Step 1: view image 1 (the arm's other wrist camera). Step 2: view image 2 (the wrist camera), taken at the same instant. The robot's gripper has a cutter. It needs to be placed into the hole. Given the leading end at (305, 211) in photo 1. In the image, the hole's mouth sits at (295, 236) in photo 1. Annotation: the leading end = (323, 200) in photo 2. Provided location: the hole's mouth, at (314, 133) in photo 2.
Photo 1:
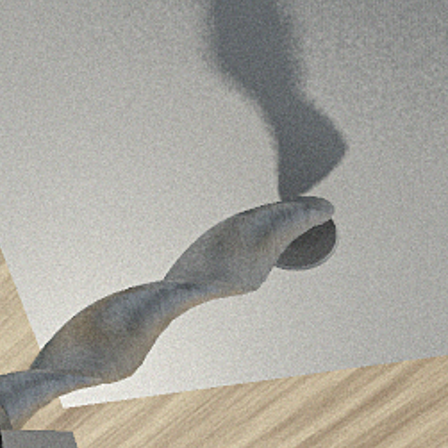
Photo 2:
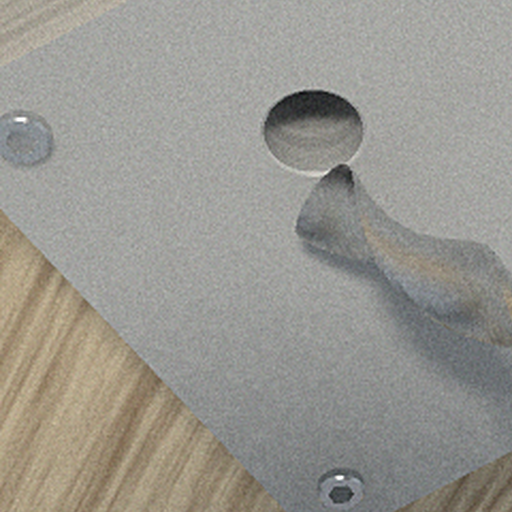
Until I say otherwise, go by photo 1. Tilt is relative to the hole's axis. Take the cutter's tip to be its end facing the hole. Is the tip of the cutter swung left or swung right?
It's swung right.

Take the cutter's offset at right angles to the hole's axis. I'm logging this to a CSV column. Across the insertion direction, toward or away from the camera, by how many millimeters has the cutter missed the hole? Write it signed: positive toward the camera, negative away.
4.6

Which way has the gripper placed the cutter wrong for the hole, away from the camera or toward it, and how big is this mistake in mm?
Toward the camera, 4.6 mm.

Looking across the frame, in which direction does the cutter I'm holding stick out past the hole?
To the right.

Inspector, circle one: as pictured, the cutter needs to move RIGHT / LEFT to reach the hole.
Left

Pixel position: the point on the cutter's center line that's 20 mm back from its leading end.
(167, 302)

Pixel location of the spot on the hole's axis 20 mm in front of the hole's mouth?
(287, 364)

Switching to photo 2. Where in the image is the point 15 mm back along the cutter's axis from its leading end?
(439, 270)

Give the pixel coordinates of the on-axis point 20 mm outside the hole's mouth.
(320, 279)

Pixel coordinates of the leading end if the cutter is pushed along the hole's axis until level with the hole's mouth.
(322, 182)

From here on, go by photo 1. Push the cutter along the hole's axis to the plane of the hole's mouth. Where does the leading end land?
(305, 196)

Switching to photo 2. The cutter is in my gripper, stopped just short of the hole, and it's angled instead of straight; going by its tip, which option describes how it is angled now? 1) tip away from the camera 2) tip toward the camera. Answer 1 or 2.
1

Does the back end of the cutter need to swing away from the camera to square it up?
Yes

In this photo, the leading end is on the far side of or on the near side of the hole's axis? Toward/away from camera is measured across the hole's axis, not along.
Far side

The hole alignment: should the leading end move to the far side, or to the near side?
Near side
